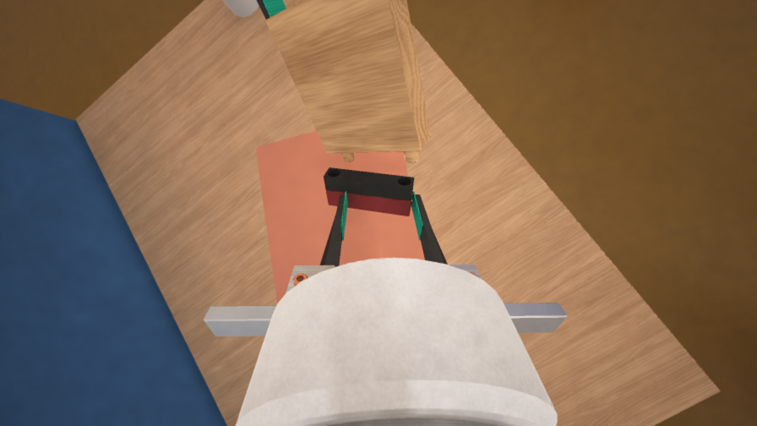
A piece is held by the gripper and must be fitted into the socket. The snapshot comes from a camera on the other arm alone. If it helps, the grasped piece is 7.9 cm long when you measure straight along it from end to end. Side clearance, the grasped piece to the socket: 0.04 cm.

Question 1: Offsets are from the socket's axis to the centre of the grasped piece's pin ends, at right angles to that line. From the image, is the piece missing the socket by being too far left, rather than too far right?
No
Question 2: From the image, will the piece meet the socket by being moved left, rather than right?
Yes
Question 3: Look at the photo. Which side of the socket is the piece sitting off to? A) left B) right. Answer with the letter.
B
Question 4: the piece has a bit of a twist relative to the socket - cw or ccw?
cw
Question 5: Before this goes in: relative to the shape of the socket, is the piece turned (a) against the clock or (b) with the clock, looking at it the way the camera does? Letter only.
b
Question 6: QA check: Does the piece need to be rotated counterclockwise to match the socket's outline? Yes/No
Yes
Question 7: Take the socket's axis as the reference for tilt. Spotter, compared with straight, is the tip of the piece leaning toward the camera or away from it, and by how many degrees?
Toward the camera, 4°
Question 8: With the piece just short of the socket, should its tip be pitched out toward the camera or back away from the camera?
Back away from the camera
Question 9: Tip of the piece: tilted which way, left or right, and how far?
17° to the right
